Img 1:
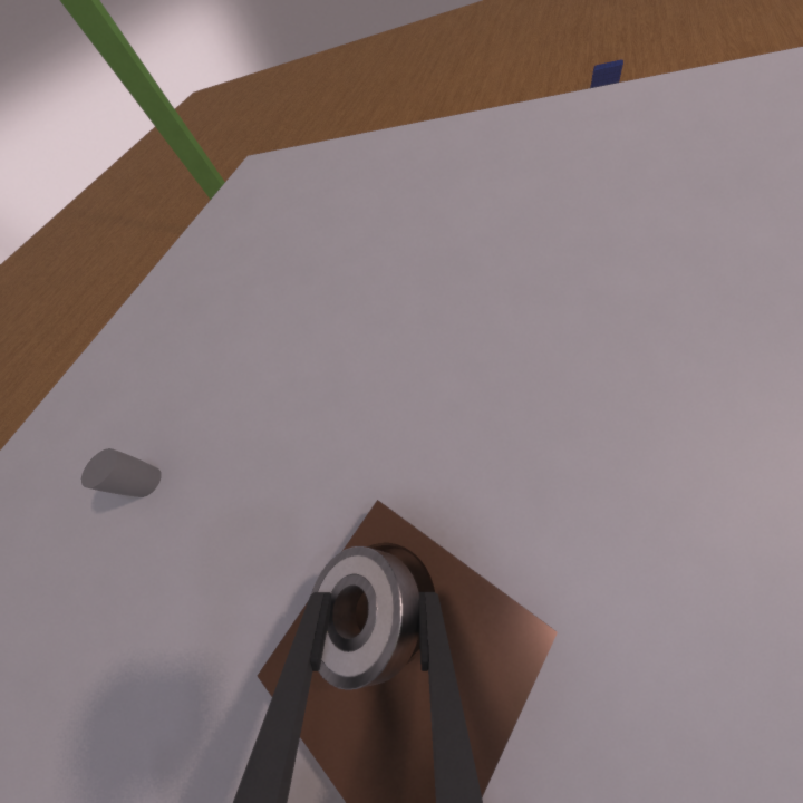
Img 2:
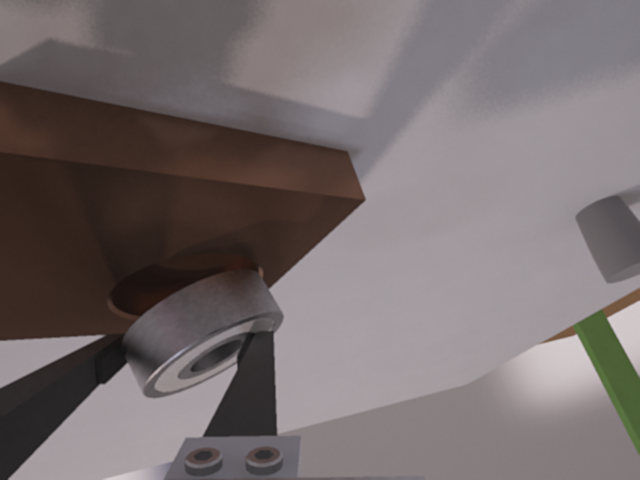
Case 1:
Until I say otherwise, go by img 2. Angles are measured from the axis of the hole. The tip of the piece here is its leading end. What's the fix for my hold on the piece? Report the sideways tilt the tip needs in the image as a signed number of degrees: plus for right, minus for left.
16.1°
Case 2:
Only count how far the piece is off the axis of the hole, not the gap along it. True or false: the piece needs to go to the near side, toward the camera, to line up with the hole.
False
